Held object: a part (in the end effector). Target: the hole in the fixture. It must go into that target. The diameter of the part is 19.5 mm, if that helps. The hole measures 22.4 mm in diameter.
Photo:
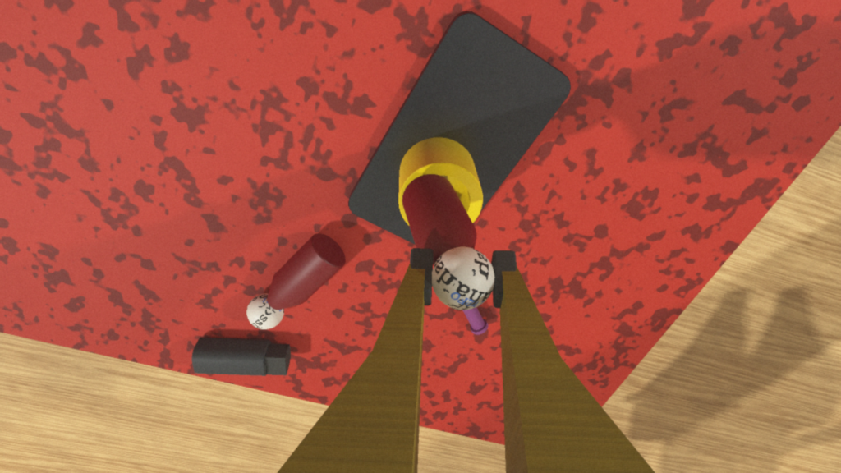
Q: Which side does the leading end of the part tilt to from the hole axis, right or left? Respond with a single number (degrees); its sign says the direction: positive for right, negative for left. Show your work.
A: Leading end at (428, 197)
50 mm back along its center line: (463, 278)
If it were straight, that would be at (435, 281)
The difference has a component of 27.7 px right
At about 3.6 px/mm, that's 27.7 / 3.6 = 7.7 mm
Its back end leans asin(7.7 / 50) = 9° that way, so its leading end points left
Final answer: -9
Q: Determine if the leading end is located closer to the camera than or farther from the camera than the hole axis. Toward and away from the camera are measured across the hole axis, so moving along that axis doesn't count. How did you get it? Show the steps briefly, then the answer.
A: Leading end at (428, 197), hole at (440, 202)
Gap along the axis ≈ 5.4 mm
Pushed straight in, it lands at (427, 191)
Its miss has a component of 12.4 px closer to the camera
Scale that way ≈ 2.36 px/mm
Offset = 12.4 / 2.36 = 5.3 mm
Final answer: closer
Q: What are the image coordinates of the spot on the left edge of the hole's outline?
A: (411, 205)
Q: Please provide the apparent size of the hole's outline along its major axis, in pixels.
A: 59 px
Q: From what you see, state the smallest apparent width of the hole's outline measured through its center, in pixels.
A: 52 px
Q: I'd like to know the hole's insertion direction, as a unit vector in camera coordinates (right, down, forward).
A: [-0.02, -0.52, 0.85]
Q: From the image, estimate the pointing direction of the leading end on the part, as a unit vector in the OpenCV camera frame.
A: [-0.18, -0.51, 0.84]
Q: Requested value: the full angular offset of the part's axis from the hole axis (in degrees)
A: 9°
